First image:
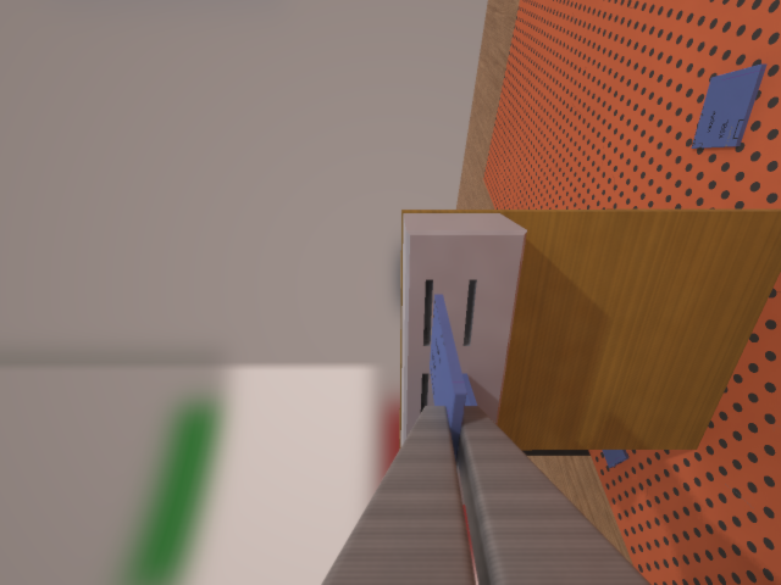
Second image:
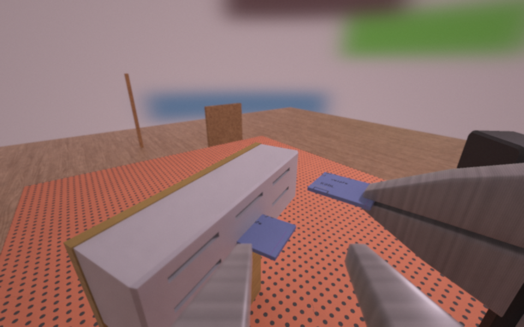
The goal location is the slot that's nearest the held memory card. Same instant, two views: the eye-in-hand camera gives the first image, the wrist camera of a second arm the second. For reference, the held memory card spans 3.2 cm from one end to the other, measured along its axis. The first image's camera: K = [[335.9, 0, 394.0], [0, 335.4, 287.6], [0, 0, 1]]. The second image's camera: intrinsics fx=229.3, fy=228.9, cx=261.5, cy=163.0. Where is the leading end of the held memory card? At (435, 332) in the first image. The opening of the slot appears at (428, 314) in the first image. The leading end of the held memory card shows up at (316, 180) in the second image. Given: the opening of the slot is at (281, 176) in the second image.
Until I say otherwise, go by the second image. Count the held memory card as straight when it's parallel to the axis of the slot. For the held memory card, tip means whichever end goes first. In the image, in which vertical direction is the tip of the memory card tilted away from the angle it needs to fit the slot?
Up
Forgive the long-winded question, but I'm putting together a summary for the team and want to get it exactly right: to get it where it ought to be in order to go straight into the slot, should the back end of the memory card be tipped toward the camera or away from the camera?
Away
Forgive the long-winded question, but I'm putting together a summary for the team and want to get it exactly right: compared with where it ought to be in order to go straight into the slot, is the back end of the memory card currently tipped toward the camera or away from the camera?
Toward
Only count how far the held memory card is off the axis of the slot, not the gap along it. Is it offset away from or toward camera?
Away
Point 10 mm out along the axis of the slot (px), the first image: (431, 329)
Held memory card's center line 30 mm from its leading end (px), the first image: (452, 430)
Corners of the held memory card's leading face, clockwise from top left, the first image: (434, 294), (442, 294), (436, 366), (429, 366)
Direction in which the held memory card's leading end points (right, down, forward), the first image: [0.00, -0.50, 0.87]
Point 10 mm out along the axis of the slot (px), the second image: (297, 179)
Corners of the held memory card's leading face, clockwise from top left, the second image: (307, 186), (324, 171), (324, 174), (307, 190)
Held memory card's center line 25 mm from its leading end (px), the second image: (361, 193)
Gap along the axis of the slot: 20 mm
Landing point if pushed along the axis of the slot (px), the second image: (284, 173)
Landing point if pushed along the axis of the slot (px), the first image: (428, 301)
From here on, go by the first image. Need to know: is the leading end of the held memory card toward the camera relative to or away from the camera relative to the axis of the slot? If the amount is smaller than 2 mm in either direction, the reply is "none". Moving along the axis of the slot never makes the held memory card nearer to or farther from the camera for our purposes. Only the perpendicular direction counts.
Toward
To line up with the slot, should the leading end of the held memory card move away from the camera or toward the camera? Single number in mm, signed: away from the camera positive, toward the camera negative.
5
